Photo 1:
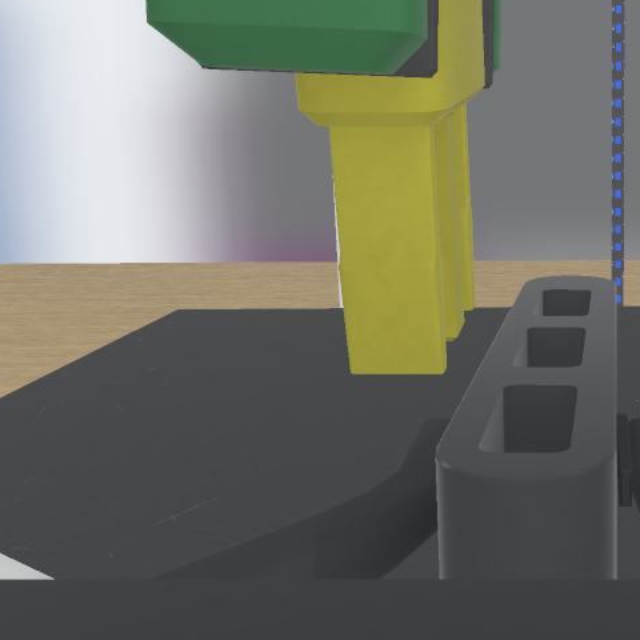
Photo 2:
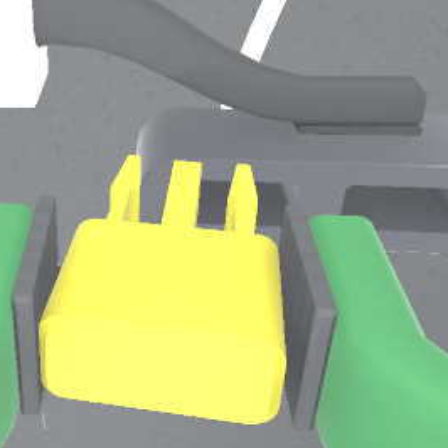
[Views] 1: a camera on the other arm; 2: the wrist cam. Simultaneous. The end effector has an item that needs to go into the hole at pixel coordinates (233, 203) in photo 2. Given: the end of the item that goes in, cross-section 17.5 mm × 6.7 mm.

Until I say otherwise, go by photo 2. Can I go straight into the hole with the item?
No. Swing the item's rear end 6.4° right, pivoting on its leading end. Move the item 6.0 mm right and 9.6 mm to the far side. Then guide it straight in.
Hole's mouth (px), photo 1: (533, 415)
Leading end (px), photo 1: (419, 335)
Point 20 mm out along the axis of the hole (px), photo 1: (529, 191)
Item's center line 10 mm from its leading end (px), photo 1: (411, 212)
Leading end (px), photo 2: (186, 182)
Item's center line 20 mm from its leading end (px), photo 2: (172, 270)
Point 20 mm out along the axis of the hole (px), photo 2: (250, 286)
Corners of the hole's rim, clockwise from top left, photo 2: (172, 179), (300, 183), (293, 227), (170, 222)
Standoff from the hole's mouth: 9.2 mm
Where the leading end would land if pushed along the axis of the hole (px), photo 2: (184, 151)
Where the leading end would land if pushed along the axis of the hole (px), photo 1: (423, 445)
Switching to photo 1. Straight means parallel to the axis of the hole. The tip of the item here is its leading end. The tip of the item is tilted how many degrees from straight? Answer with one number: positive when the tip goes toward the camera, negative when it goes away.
-6.5°
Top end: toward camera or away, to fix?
away
